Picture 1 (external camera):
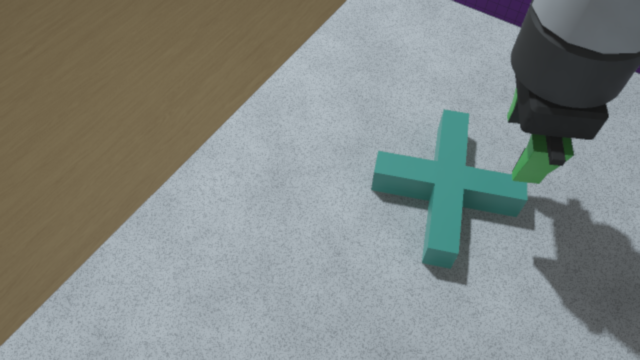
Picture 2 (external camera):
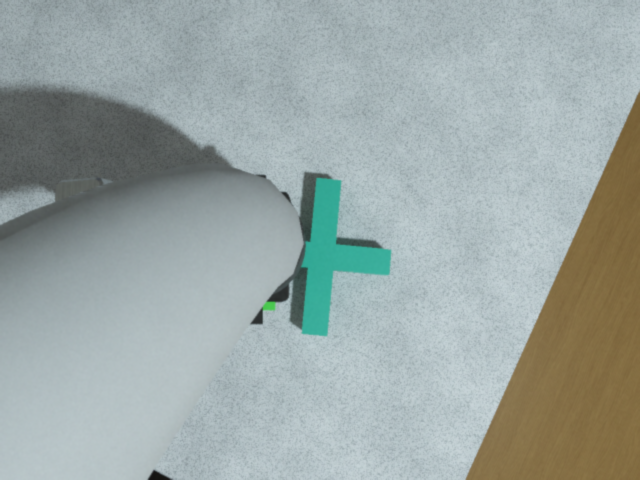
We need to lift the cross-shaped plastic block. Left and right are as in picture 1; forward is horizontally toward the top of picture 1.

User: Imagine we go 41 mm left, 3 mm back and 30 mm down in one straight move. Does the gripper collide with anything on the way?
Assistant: No
